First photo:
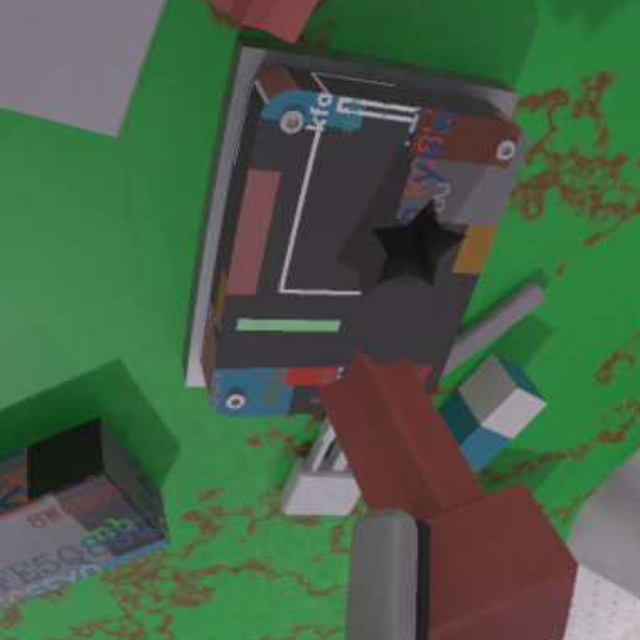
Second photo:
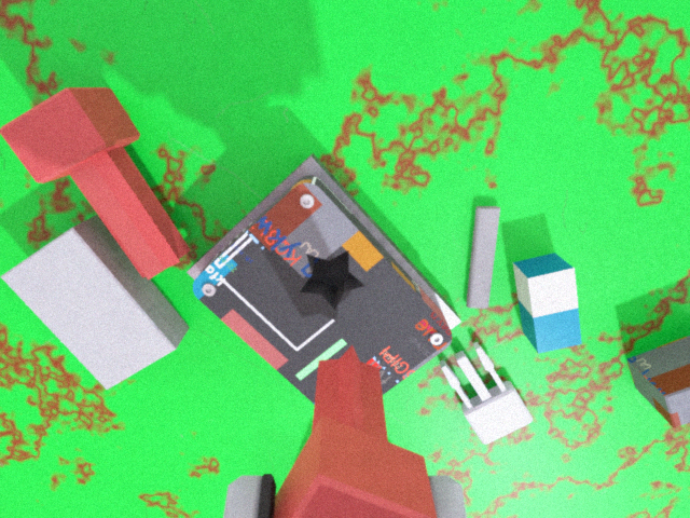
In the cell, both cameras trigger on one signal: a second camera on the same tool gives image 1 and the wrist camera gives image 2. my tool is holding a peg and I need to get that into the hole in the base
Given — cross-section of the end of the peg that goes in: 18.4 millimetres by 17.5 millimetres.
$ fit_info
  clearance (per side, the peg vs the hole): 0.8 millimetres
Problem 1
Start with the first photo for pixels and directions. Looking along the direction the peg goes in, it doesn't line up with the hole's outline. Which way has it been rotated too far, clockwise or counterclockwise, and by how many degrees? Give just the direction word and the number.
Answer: counterclockwise 22
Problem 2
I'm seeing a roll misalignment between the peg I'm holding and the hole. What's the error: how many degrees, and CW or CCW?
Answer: 22° CCW
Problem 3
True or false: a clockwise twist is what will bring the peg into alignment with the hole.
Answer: True
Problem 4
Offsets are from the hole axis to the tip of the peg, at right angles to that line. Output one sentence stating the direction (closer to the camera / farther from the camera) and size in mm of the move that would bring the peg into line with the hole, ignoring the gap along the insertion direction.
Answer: Move it 9 mm closer to the camera.
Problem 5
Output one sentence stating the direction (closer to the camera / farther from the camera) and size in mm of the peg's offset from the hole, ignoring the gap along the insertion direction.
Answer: The peg is 9 mm farther from the camera.
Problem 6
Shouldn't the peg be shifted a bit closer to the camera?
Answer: Yes
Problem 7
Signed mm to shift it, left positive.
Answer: -22 mm
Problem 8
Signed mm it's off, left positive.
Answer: 22 mm
